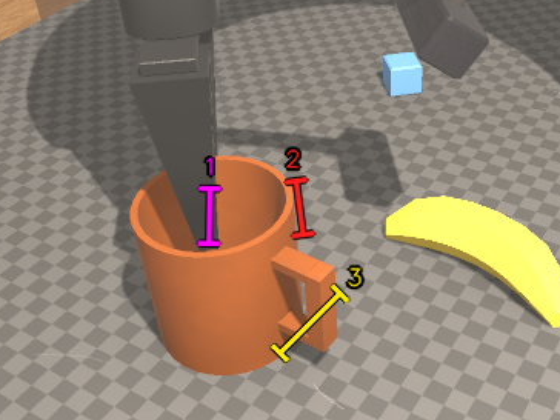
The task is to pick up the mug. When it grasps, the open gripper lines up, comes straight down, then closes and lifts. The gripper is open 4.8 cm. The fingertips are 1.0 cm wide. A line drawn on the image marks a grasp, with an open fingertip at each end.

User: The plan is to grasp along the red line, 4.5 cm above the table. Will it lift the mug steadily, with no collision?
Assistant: No.
